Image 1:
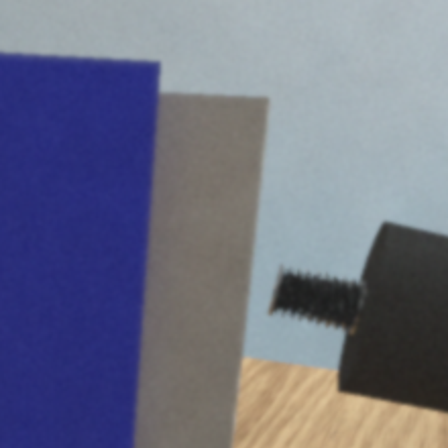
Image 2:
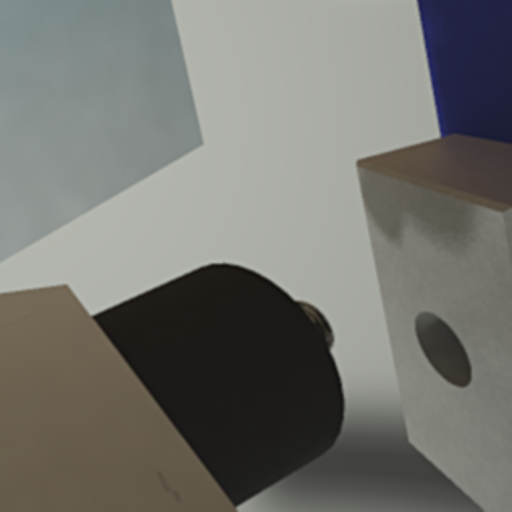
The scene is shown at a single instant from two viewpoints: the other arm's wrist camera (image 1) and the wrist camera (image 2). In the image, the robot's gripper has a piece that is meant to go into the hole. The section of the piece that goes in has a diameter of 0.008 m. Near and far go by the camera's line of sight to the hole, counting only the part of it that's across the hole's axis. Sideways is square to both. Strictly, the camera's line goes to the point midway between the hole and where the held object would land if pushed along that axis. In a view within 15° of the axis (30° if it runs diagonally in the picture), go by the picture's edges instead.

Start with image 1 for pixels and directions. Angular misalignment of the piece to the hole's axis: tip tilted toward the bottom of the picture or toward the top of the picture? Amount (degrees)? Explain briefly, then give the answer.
Tip at (273, 289)
20 mm back along its center line: (414, 319)
If it were straight, that would be at (394, 287)
The difference has a component of 30.2 px toward the bottom of the picture
At about 6.91 px/mm, that's 30.2 / 6.91 = 4.4 mm
Its rear end leans asin(4.4 / 20) = 13° that way, so its tip points toward the top of the picture
Answer: Up, 13°

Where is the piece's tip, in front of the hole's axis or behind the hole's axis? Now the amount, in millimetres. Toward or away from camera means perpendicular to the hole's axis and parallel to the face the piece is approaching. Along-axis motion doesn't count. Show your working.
Image 1: tip at (273, 289), hole at (206, 272)
Image 2: tip at (307, 327), hole at (441, 348)
Let g be the gap along the axis, d the offset away from image 1's camera, and s the offset downward in image 1
s ≈ 2.4 mm
In image 1 it looks 9.6 mm out along the axis: 0.91 g - 0.41 d = 9.6
In image 2 it looks -6.5 mm across the axis (down is positive): -0.73 d - 0.69 s = -6.5
Solving: g = 13.5 mm, d = 6.6 mm
Answer: Behind, 6.6 mm

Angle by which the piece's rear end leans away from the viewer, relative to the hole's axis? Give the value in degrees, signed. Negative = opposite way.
-27

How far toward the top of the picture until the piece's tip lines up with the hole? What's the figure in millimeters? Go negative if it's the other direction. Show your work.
Tip at (273, 289), hole at (206, 272)
Gap along the axis ≈ 13.5 mm
Pushed straight in, it lands at (187, 290)
Its miss has a component of 18.0 px toward the bottom of the picture
Scale that way ≈ 7.36 px/mm
Offset = 18.0 / 7.36 = 2.4 mm
Answer: +2.4
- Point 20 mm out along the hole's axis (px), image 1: (339, 271)
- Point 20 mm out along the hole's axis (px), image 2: (289, 388)
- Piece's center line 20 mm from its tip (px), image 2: (206, 380)
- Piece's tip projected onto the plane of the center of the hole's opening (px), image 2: (403, 302)
